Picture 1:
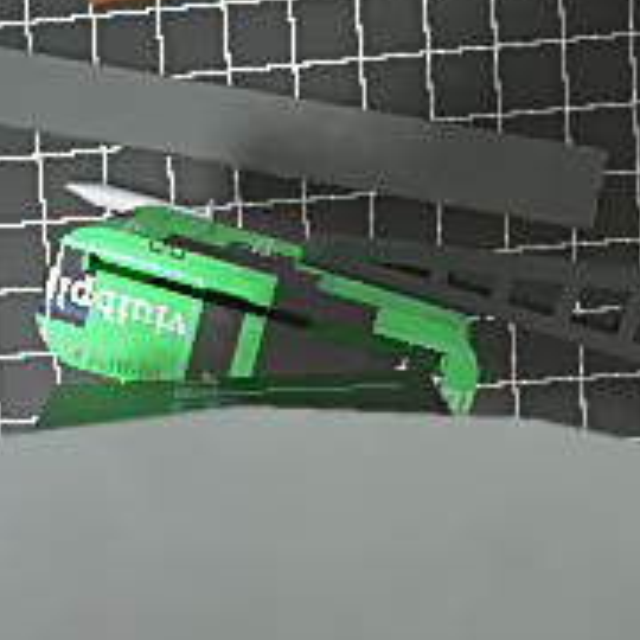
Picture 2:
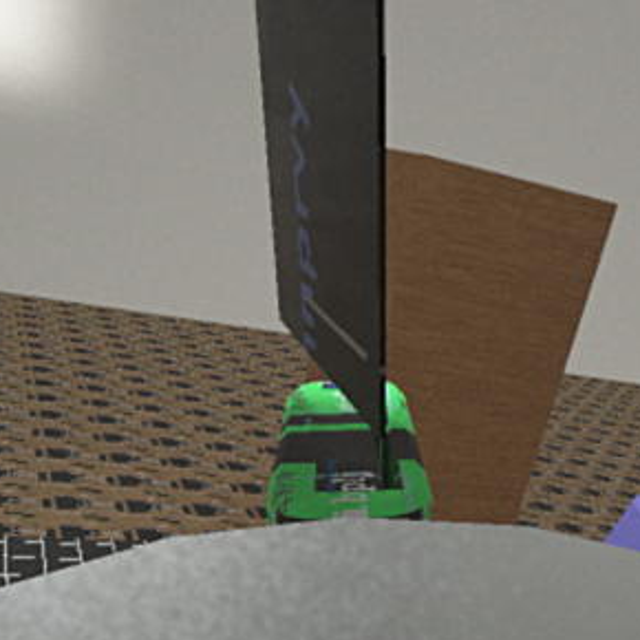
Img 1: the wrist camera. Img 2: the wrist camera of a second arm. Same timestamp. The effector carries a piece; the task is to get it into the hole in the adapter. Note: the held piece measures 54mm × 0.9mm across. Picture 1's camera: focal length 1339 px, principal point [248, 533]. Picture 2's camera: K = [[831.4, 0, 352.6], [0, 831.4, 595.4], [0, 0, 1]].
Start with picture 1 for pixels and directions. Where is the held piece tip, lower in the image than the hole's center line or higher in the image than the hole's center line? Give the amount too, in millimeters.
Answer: lower, 8.3 mm
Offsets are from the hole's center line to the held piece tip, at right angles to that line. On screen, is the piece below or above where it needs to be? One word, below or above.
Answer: below
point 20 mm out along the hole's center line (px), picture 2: [379, 294]
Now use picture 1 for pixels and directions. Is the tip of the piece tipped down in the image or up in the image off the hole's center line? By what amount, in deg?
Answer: up, 2°
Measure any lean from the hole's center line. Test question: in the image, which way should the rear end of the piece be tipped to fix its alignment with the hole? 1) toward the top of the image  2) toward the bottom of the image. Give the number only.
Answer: 1
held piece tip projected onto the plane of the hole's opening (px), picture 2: [326, 429]
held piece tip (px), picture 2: [324, 370]
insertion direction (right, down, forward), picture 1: [0.12, -0.31, 0.94]
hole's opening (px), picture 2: [380, 427]
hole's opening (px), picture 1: [263, 312]
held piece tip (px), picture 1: [240, 379]
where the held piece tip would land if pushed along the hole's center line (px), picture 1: [248, 367]
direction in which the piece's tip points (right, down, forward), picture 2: [0.03, 0.81, 0.58]
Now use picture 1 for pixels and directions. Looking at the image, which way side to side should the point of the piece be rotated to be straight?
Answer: Right
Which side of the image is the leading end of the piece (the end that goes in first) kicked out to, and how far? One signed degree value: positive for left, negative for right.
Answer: 8°
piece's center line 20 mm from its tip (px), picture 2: [317, 231]
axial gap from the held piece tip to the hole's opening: 9.2 mm
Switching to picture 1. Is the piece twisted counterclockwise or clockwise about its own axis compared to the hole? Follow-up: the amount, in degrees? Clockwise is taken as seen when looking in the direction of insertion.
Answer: counterclockwise, 17°
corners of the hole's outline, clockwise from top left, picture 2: [369, 387], [379, 386], [397, 485], [383, 486]
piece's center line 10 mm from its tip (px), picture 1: [241, 396]
